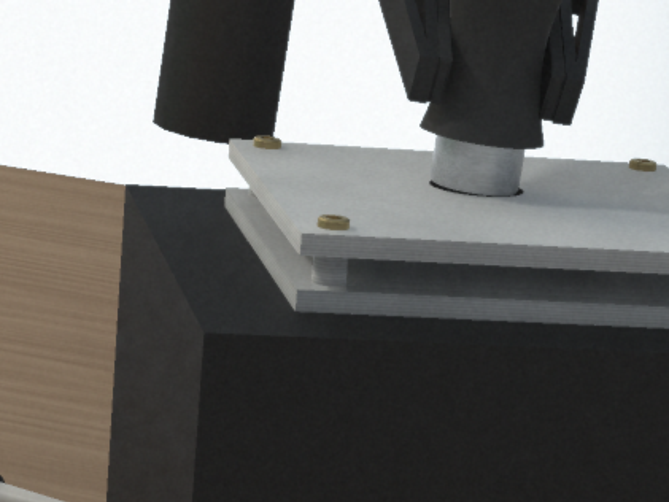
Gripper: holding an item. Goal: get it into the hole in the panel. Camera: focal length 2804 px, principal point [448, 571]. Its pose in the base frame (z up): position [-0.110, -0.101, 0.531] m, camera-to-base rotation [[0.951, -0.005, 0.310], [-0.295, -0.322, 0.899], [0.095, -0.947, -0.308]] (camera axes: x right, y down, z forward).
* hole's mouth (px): [476, 187]
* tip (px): [473, 186]
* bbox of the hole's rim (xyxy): [429, 177, 523, 196]
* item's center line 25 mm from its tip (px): [499, 27]
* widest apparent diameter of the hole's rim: 95 px
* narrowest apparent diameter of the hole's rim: 17 px
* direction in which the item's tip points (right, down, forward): [-0.16, 0.94, 0.30]
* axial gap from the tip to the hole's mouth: 0.5 mm
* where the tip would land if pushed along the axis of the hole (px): [473, 189]
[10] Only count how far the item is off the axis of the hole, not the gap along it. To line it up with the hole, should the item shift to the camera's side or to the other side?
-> the other side
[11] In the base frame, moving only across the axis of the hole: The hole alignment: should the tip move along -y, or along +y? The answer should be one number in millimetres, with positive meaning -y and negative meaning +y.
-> -1.9
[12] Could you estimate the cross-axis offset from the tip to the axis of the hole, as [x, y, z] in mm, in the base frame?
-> [1.1, 1.9, 0.0]
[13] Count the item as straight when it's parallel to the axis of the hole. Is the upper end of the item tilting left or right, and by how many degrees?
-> Right, 3.5 degrees
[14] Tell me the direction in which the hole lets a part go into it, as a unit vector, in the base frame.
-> [0.00, 0.00, -1.00]
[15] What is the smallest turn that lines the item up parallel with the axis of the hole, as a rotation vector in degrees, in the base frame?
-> [-1, -3, 0]
